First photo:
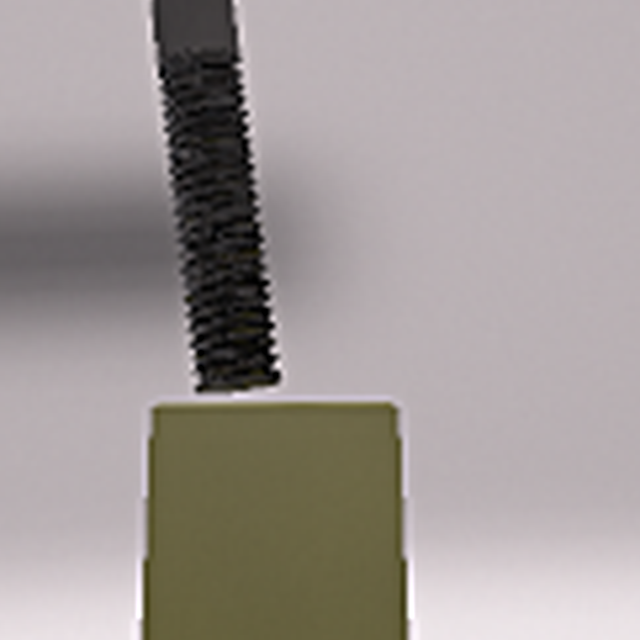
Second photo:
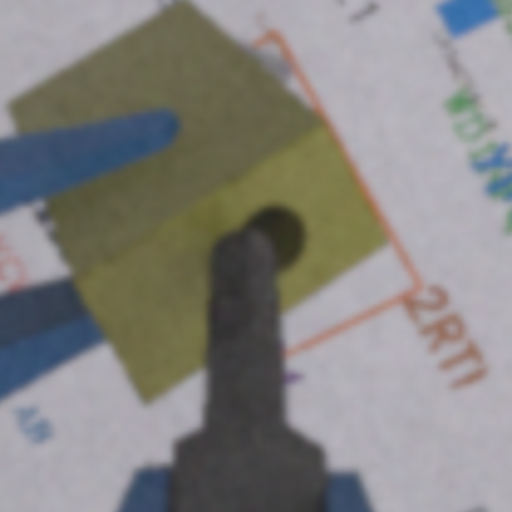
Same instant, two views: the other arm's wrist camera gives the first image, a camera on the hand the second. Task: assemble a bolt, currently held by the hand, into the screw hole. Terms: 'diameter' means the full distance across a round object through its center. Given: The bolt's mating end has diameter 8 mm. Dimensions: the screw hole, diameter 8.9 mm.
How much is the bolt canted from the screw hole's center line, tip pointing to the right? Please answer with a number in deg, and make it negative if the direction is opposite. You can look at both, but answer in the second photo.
15

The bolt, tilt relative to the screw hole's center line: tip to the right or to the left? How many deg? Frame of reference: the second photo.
15° right

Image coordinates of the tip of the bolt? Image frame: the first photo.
x=238, y=388

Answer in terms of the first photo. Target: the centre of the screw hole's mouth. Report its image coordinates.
x=273, y=477

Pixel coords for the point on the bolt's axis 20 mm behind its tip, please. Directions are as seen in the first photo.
x=211, y=161

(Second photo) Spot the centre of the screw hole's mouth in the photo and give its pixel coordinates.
x=272, y=240

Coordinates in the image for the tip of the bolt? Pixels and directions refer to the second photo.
x=243, y=260

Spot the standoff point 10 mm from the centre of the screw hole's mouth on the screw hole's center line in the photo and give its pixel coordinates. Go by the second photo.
x=296, y=271

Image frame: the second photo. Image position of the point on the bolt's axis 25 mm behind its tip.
x=244, y=355

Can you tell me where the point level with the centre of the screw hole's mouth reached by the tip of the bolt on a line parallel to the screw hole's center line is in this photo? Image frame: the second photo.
x=229, y=240

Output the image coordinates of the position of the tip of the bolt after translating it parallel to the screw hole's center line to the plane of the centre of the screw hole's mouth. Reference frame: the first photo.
x=237, y=464
